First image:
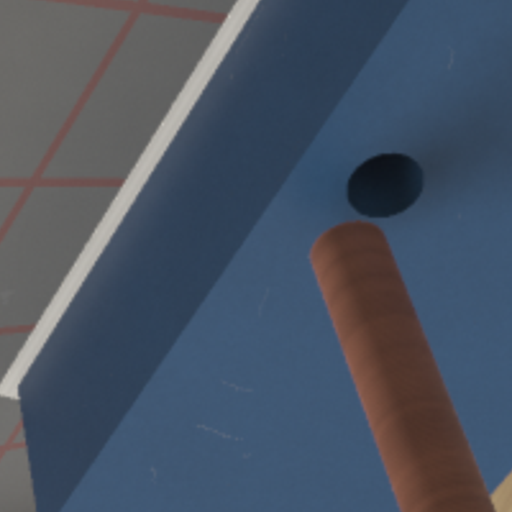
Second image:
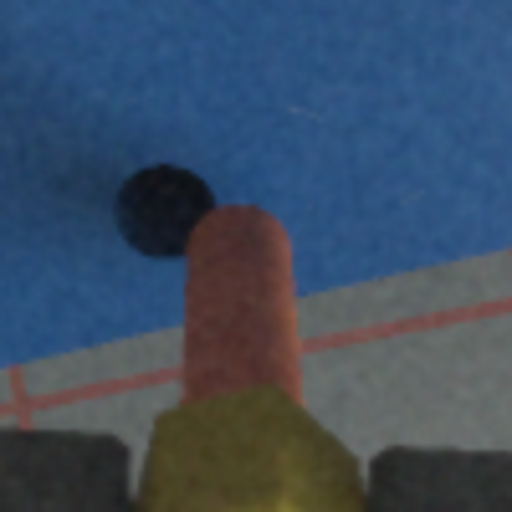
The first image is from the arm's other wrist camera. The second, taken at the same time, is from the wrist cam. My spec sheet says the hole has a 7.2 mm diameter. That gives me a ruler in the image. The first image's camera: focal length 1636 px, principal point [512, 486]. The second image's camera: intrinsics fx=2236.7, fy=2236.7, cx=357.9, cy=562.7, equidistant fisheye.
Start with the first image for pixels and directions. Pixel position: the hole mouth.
[385, 186]
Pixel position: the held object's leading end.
[348, 249]
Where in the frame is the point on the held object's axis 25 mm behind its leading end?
[431, 468]
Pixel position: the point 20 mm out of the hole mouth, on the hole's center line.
[445, 335]
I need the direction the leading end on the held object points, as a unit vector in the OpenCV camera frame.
[-0.32, -0.78, 0.54]
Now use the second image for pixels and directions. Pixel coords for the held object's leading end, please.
[238, 252]
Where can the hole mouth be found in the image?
[165, 212]
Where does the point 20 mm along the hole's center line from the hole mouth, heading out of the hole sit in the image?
[146, 343]
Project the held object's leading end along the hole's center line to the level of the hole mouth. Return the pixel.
[240, 225]
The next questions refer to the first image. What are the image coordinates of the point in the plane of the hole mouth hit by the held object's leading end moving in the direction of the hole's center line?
[336, 217]
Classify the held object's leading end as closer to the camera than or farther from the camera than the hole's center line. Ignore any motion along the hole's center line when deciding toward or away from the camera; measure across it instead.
farther
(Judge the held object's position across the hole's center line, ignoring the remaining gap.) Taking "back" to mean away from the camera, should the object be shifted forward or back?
forward
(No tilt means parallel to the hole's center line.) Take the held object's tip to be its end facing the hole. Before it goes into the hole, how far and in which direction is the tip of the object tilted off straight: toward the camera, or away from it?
6° toward the camera
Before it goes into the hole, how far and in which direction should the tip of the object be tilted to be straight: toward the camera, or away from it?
6° away from the camera
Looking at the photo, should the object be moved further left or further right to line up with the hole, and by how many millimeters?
Further right, 5.1 mm
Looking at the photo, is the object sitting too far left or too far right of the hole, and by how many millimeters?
Too far left, 5.1 mm
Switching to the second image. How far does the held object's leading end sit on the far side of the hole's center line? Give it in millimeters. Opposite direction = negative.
0.3
